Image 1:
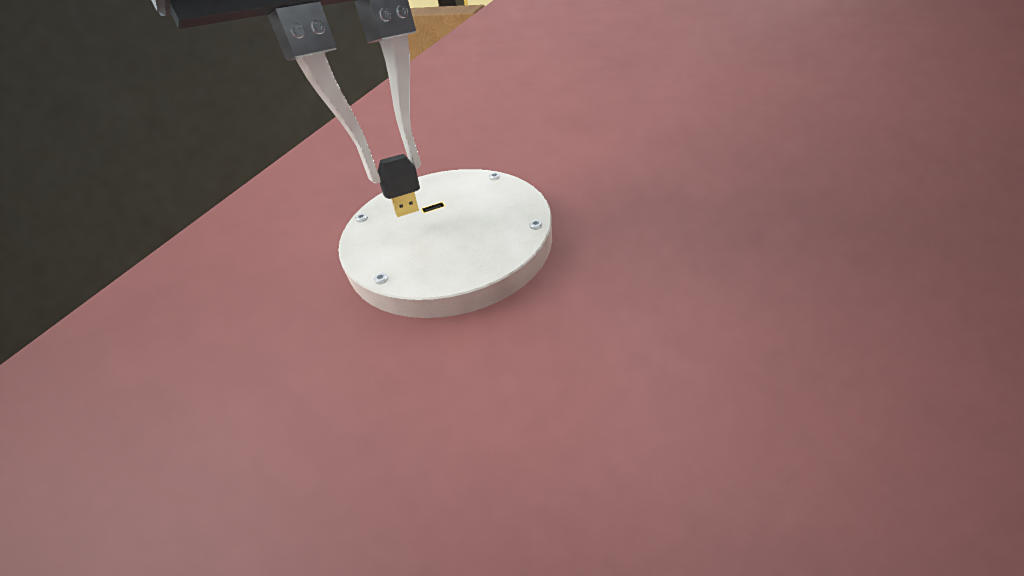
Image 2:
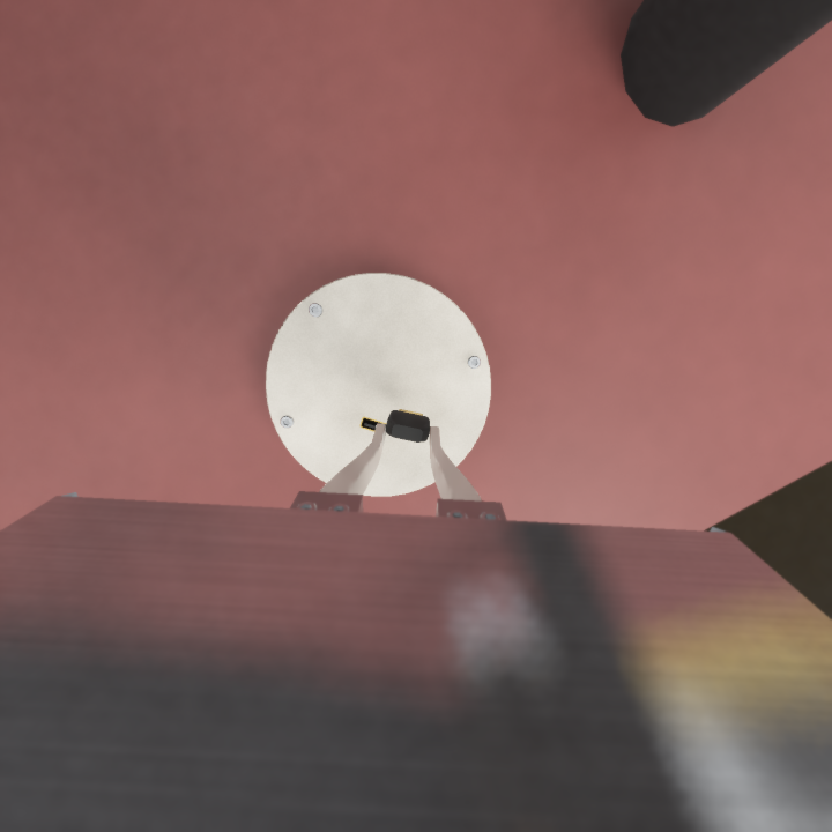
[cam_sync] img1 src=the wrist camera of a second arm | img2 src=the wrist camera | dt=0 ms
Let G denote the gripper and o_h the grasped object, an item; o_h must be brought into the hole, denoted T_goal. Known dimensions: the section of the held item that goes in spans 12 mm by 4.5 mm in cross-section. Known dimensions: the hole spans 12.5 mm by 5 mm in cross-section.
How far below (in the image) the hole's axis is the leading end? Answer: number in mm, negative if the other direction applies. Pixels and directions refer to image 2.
-7

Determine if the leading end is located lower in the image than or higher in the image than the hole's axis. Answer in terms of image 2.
Higher

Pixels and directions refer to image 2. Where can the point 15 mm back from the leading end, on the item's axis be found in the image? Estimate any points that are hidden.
(408, 423)

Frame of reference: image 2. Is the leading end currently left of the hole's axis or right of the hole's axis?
Right

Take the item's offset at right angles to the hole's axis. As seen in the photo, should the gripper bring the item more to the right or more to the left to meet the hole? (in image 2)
It should bring it more to the left.

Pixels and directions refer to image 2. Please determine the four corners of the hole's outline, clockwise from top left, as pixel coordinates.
(363, 417), (386, 424), (383, 433), (360, 426)

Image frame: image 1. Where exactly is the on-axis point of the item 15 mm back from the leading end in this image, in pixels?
(400, 186)

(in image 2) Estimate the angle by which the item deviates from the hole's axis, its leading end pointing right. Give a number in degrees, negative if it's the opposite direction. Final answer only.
5

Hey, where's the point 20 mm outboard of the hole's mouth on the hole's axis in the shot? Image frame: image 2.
(370, 435)

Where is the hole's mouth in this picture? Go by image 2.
(373, 425)

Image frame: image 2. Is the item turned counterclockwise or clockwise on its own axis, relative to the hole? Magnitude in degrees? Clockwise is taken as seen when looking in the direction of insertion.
6° counterclockwise

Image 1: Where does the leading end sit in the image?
(407, 212)

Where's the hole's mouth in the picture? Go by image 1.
(433, 207)

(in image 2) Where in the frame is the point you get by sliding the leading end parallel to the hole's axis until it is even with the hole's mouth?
(409, 411)

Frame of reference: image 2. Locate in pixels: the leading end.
(410, 415)

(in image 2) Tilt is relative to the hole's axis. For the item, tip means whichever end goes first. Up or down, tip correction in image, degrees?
Down 3°

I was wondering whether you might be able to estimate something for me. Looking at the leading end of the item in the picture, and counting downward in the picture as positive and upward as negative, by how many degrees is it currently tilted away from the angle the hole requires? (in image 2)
-3°

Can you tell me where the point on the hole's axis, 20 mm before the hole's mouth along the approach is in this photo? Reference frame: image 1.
(424, 176)

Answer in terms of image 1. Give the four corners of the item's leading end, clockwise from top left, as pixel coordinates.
(395, 214), (416, 207), (419, 210), (397, 217)

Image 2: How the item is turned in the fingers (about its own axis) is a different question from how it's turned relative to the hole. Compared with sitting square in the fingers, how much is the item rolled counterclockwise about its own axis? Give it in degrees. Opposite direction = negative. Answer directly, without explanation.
-9

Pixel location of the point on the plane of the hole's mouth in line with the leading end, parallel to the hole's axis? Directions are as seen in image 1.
(411, 227)

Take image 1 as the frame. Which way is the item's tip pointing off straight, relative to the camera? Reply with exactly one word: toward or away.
toward

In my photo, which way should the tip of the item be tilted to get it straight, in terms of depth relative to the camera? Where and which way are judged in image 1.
Away from the camera
